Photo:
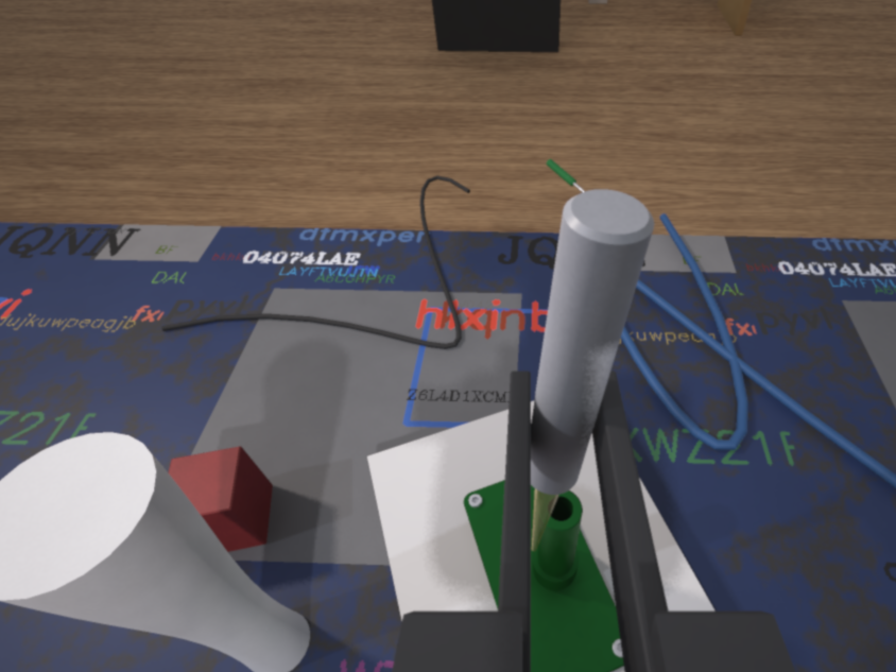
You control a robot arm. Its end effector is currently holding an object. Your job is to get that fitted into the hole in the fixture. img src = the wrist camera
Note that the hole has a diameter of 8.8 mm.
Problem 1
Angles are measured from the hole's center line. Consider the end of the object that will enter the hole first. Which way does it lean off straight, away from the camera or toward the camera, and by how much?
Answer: Toward the camera, 3°
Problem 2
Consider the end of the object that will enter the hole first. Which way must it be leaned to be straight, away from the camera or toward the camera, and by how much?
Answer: Away from the camera, 3°
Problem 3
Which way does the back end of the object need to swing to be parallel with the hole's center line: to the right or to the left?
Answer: left
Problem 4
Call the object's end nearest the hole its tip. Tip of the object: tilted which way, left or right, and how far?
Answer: 5° to the left
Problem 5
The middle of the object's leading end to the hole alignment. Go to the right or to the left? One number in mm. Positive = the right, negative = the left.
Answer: 7.8
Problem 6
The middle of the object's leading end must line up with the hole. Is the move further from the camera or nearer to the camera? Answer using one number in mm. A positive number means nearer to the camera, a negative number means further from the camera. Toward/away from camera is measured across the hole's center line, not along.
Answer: -17.0
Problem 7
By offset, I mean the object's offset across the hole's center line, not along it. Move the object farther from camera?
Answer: Yes
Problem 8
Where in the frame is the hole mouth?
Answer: (560, 508)
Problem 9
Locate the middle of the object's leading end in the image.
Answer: (533, 548)
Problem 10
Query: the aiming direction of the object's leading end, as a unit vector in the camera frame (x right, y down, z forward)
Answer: [-0.08, 0.70, 0.71]
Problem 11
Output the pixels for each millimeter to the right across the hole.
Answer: 2.9
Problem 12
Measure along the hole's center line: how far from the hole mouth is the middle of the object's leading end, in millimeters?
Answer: 8.5 mm
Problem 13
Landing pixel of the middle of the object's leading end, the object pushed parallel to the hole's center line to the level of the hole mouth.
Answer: (533, 558)
